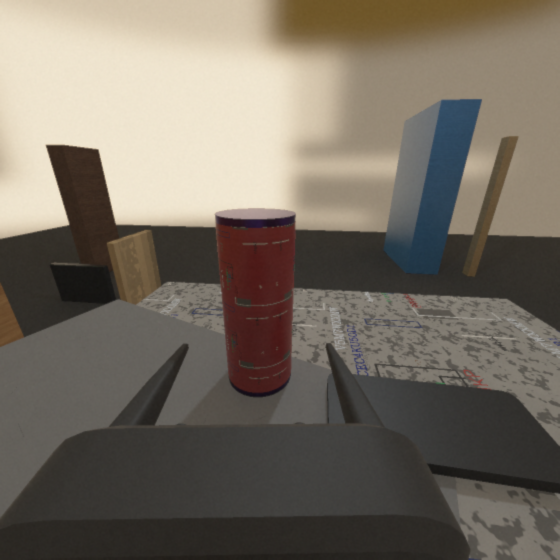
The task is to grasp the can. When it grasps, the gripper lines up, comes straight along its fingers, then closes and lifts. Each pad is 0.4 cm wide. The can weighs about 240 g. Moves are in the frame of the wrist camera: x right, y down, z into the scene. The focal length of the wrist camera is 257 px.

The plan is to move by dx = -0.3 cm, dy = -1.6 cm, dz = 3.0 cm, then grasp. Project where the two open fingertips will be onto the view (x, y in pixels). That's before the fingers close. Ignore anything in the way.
[199, 311] and [313, 311]

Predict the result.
It slips out as the fingers close.
